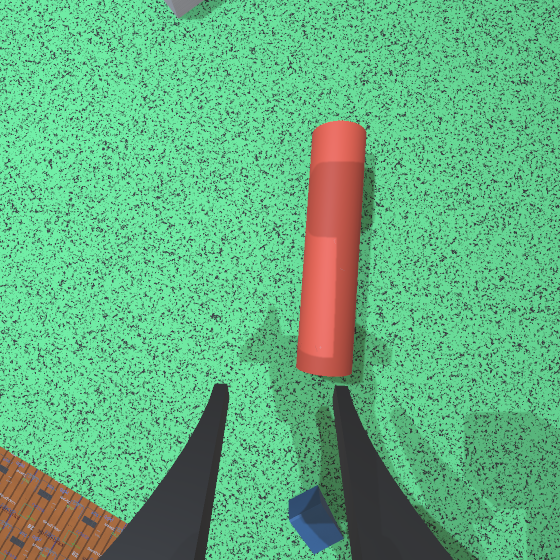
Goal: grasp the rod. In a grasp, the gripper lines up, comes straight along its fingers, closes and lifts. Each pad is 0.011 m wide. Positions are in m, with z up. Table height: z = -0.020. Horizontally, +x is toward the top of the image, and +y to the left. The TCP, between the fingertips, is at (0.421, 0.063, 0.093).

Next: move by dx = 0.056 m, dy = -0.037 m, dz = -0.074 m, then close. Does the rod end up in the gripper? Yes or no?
No
